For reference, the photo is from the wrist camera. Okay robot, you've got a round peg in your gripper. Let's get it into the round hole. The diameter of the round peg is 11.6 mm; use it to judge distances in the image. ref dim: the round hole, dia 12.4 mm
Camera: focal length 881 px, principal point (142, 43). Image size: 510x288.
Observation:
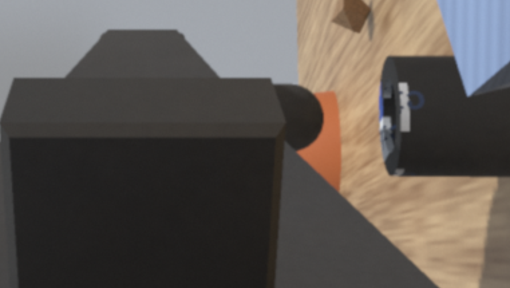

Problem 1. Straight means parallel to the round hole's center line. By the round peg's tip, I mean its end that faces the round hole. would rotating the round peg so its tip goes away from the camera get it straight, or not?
no
